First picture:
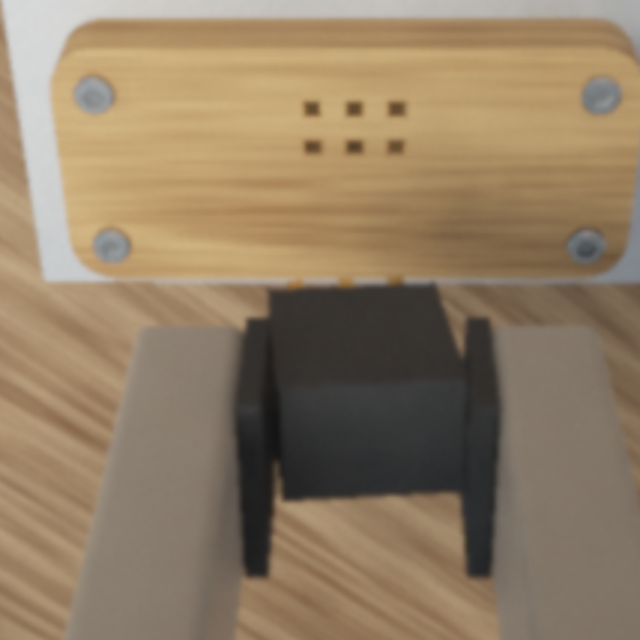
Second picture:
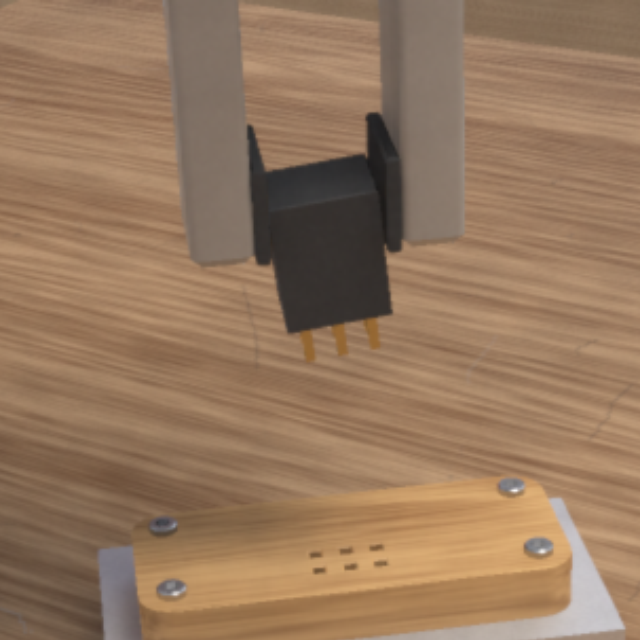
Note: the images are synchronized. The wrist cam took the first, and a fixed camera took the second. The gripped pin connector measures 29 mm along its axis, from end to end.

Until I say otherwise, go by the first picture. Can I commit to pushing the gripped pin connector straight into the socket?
Not yet. Swing the gripped pin connector's back end 5 degrees left and 10 degrees away from the camera, pivoting on its tip. Move the gripped pin connector 0.6 mm right and 0.7 mm toward the camera. Then guide it straight in.
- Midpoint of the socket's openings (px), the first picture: (354, 129)
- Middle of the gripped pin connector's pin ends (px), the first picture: (345, 308)
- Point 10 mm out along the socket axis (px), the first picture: (354, 168)
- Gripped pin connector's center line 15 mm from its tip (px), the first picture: (359, 371)
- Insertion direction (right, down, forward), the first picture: [0.00, -0.61, 0.79]
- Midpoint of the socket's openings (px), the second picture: (347, 557)
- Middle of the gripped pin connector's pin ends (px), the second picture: (340, 343)
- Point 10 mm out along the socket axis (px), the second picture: (345, 505)
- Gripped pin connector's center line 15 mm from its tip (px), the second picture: (328, 262)
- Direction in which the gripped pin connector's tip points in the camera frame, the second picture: [0.12, 0.75, 0.65]
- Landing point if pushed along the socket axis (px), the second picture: (350, 555)
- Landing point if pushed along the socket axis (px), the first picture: (349, 134)
